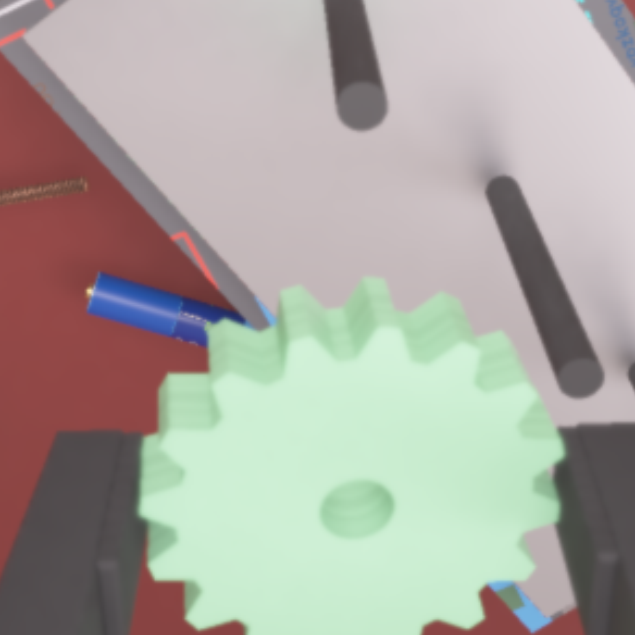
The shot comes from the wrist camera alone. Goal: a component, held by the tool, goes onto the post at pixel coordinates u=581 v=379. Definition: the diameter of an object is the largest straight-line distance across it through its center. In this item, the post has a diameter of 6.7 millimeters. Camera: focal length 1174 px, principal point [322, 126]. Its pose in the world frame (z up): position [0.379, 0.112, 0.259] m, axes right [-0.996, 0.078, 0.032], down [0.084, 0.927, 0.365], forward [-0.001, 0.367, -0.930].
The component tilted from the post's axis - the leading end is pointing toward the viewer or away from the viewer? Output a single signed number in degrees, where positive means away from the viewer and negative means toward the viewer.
-4
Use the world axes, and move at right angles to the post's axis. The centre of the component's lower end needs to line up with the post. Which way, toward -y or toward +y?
+y
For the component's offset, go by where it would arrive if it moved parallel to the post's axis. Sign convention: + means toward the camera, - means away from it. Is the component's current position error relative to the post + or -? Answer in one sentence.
The error is +.
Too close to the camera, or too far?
Too close.
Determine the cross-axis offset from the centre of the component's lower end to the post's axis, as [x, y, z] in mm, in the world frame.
[-34.1, 18.4, 0.0]
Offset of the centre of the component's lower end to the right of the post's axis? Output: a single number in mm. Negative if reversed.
-30
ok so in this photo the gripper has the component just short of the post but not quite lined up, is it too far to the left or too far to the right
too far to the left
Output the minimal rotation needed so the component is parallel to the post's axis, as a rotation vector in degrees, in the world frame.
[3, 5, 0]
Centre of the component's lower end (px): [344, 451]
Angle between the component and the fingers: 6°
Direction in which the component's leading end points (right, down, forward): [-0.12, -0.40, 0.91]
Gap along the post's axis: 36 mm
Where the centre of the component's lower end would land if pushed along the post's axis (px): [331, 285]
